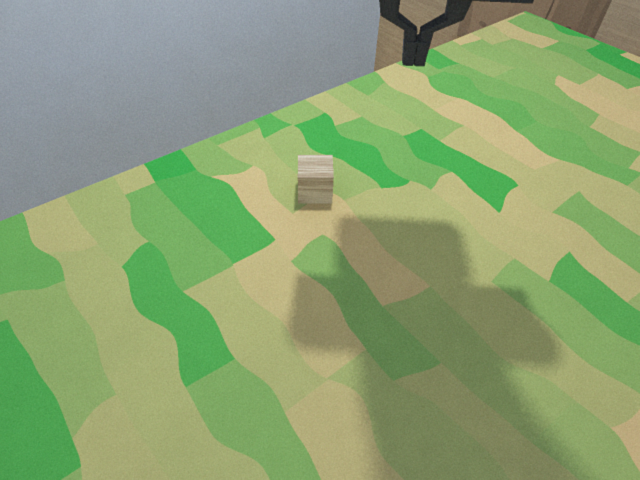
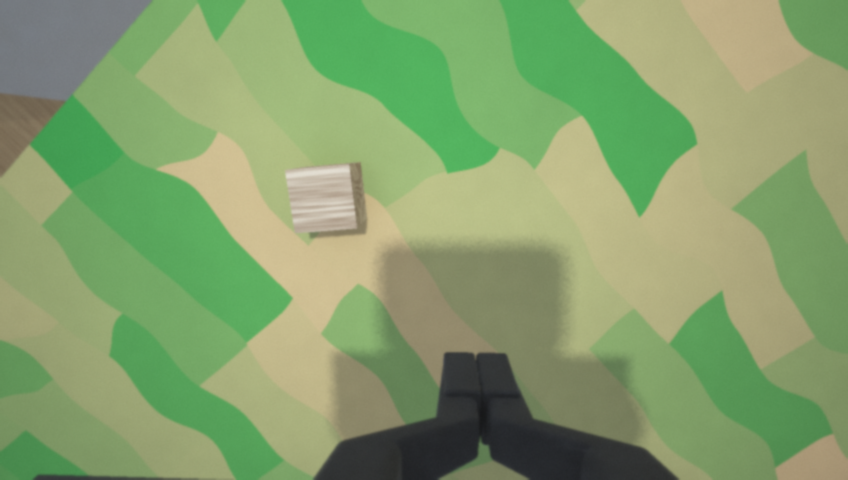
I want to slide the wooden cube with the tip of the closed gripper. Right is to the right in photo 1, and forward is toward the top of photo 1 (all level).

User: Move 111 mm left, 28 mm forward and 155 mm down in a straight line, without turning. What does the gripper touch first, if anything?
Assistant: The wooden cube
